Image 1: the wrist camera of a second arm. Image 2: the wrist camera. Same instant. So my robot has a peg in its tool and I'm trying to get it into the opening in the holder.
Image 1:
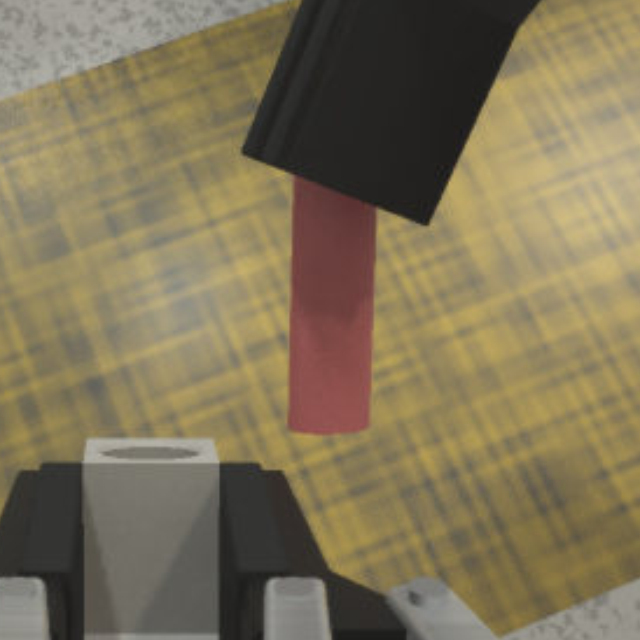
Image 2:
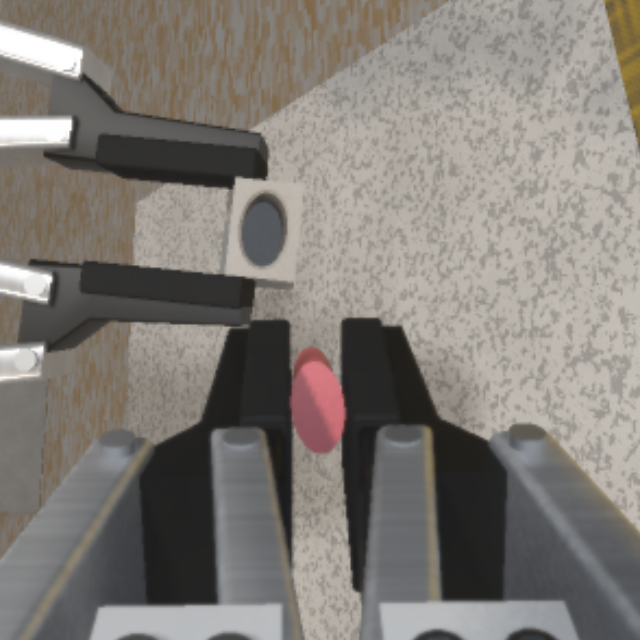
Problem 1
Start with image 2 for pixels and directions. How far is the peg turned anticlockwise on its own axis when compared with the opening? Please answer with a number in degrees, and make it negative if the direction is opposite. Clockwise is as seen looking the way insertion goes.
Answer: 12
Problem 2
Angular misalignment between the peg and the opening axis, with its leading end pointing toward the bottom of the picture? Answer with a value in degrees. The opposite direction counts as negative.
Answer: 1
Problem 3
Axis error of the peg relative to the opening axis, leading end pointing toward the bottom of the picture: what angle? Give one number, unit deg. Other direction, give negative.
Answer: 1
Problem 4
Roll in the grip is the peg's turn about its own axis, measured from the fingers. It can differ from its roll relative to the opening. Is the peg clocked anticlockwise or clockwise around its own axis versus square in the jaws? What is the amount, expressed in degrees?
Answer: 5 degrees anticlockwise
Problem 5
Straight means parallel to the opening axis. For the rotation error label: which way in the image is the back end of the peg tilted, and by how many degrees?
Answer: Left, 4°
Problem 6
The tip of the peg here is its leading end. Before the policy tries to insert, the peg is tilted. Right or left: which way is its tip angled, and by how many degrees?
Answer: Right, 4 degrees
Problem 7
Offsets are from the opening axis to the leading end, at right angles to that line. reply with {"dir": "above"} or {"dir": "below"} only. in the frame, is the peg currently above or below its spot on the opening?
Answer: {"dir": "below"}
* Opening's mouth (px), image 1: [150, 450]
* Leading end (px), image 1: [328, 426]
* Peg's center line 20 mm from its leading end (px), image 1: [332, 305]
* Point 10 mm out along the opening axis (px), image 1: [150, 385]
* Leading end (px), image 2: [313, 381]
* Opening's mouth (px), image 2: [264, 229]
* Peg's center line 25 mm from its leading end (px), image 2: [315, 392]
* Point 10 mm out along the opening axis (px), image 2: [266, 226]
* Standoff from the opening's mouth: 0.4 mm
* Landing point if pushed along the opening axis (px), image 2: [313, 381]
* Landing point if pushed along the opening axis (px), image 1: [328, 429]
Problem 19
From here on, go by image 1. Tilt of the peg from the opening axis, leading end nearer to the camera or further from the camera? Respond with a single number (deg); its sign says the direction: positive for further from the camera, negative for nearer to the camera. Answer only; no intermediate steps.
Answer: 4
